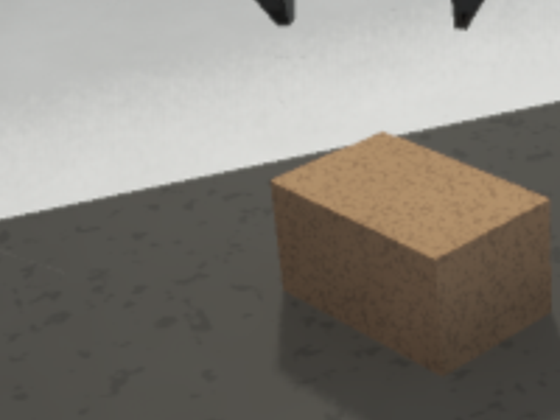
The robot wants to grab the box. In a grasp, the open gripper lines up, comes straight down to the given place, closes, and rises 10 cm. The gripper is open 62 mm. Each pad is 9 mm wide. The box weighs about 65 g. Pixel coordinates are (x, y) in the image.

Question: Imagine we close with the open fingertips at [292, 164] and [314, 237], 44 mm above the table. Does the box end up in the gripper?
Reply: No
